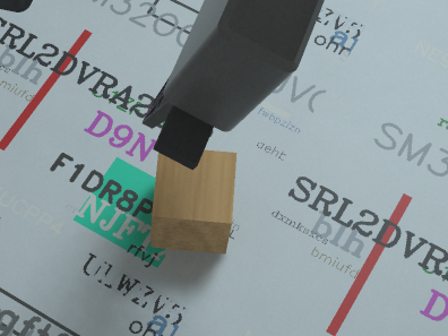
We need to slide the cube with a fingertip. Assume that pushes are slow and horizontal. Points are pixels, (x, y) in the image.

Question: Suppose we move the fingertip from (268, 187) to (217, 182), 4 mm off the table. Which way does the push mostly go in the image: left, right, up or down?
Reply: left

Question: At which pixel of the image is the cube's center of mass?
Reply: (192, 200)

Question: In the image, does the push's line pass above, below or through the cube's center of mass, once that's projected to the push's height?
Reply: Above it

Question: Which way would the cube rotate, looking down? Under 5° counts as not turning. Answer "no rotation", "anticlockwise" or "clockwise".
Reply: anticlockwise
